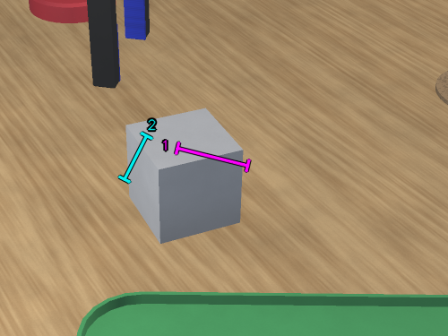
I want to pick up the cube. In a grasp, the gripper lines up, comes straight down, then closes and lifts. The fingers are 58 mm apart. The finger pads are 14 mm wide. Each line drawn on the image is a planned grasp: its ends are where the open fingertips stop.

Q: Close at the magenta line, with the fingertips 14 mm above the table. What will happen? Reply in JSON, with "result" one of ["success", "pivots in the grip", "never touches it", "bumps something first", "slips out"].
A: {"result": "never touches it"}
